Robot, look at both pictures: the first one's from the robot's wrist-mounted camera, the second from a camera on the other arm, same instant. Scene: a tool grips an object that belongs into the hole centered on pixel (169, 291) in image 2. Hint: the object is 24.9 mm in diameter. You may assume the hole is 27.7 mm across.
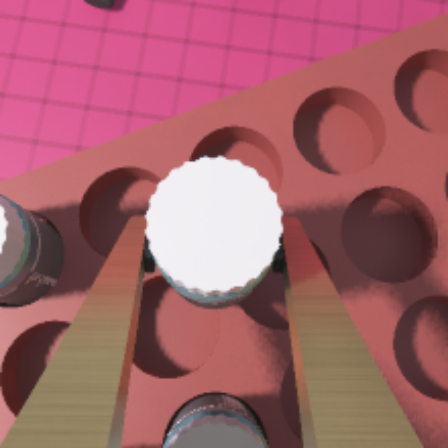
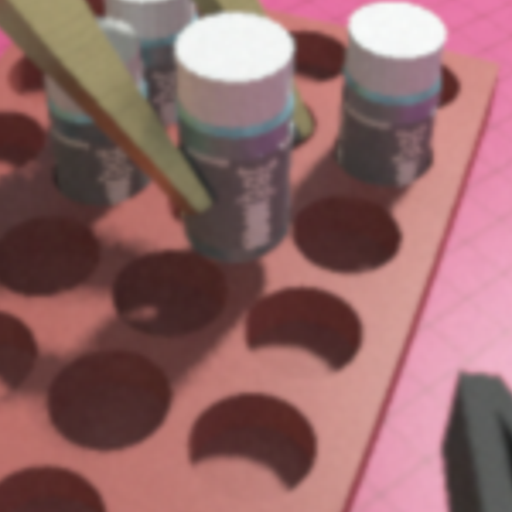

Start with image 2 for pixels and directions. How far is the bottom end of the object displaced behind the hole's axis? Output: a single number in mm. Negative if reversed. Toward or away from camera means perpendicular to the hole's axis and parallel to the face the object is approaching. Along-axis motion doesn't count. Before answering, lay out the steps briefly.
Leading end at (235, 229), hole at (169, 291)
Gap along the axis ≈ 9.3 mm
Pushed straight in, it lands at (235, 256)
Its miss has a component of 32.5 px away from the viewer
Scale that way ≈ 3.09 px/mm
Offset = 32.5 / 3.09 = 10.5 mm
Answer: 10.5
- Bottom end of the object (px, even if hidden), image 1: (213, 261)
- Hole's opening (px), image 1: (281, 278)
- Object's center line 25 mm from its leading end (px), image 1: (213, 246)
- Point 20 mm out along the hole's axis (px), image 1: (291, 270)
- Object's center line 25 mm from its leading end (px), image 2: (234, 149)
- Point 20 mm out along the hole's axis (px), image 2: (165, 231)
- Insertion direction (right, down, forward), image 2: [0.00, 0.65, 0.76]
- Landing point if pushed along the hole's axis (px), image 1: (213, 265)
